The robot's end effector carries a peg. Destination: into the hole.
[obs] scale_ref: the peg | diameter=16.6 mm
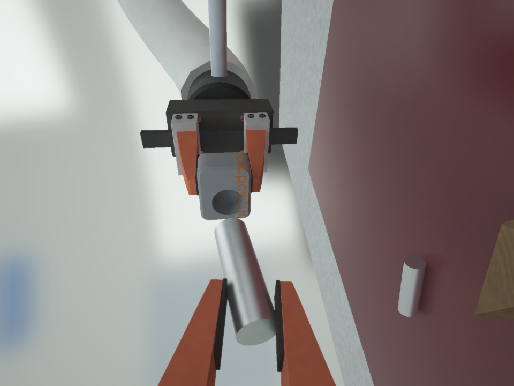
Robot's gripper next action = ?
Swing the peg's rear end 8 deg left, pivoting on its tip. Shift the peg 2.6 mm farther from the camera. Then guide it straight in.
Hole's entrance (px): (228, 202)
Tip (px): (230, 230)
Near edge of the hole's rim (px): (227, 189)
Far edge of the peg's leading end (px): (231, 242)
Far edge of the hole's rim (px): (229, 215)
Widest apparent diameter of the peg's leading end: 33 px
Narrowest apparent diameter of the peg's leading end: 23 px
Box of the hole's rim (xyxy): [212, 189, 243, 215]
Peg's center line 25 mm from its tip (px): (240, 268)
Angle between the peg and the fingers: 15 deg
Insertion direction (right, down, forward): [-0.12, -0.58, 0.80]
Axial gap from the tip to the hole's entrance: 26.6 mm
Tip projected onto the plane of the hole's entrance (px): (228, 199)
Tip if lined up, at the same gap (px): (230, 234)
